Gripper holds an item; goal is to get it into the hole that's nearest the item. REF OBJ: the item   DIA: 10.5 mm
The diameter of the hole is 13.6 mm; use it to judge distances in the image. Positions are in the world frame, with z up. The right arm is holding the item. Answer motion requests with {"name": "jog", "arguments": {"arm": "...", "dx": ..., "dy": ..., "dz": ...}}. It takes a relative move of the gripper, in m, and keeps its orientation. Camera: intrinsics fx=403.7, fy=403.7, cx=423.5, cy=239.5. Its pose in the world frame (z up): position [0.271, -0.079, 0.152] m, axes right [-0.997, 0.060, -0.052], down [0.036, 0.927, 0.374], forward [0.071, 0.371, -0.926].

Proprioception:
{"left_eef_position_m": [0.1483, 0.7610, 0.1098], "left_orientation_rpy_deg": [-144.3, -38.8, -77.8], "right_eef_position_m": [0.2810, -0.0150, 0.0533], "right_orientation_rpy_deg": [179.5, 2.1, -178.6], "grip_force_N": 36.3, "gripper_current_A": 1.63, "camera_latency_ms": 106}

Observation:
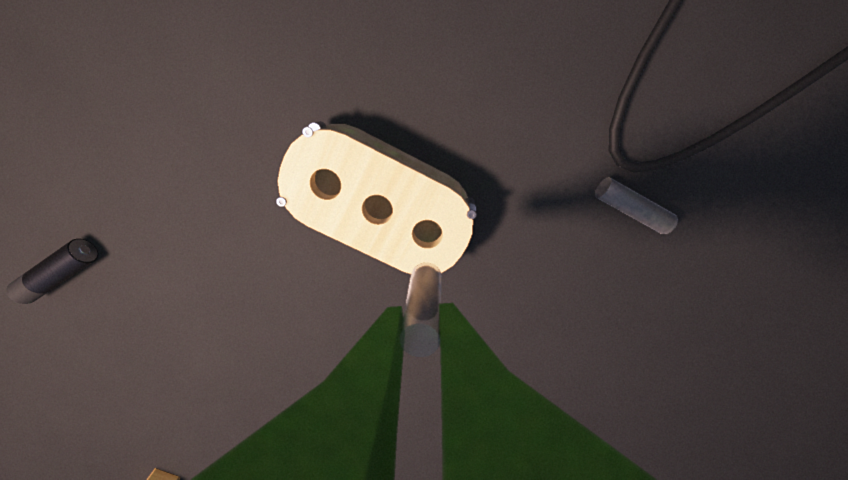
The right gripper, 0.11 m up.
{"name": "jog", "arguments": {"arm": "right", "dx": 0.0000, "dy": 0.0000, "dz": 0.1100}}
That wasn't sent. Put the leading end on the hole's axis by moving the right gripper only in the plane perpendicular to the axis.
{"name": "jog", "arguments": {"arm": "right", "dx": 0.0015, "dy": 0.0000, "dz": 0.0000}}
